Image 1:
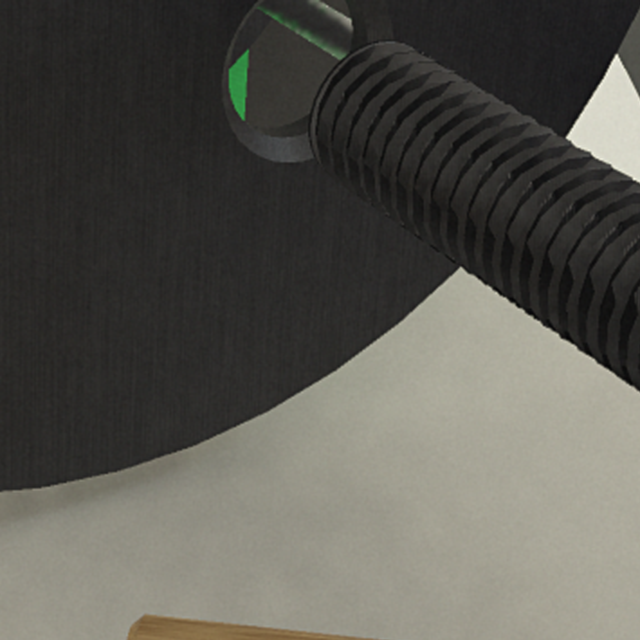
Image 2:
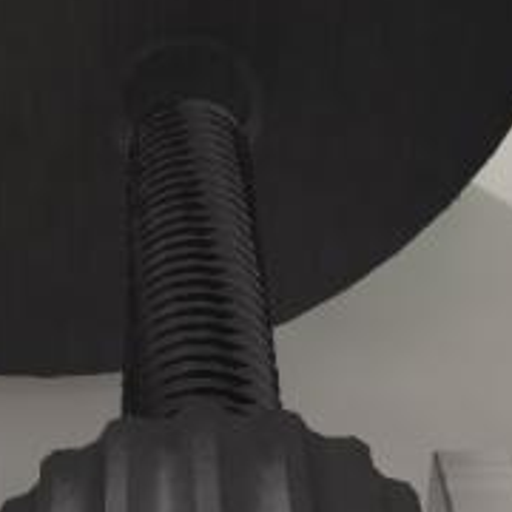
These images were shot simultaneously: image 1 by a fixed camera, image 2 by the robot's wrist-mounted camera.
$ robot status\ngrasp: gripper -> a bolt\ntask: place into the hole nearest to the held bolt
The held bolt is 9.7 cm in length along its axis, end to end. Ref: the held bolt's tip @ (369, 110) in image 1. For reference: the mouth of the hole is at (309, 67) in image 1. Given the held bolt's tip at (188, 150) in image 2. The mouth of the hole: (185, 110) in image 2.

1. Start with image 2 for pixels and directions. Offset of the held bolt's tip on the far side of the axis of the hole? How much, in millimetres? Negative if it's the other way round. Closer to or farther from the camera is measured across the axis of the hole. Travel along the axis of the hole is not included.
0.6
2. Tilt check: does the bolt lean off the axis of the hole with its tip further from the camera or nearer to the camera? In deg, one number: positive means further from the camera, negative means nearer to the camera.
0
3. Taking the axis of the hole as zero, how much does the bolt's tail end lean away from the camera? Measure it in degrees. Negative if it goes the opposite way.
0
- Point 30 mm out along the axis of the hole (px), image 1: (483, 178)
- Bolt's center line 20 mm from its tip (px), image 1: (488, 187)
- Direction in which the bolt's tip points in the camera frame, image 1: [-0.60, -0.47, 0.65]
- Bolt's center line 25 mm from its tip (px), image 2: (193, 246)
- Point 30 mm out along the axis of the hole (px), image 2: (192, 217)
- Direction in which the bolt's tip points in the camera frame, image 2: [0.00, -0.55, 0.83]
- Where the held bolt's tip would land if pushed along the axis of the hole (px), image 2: (186, 114)
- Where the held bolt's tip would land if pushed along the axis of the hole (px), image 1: (309, 72)
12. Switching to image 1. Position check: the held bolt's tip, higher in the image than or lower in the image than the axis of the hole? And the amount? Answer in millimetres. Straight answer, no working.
0.5 mm lower
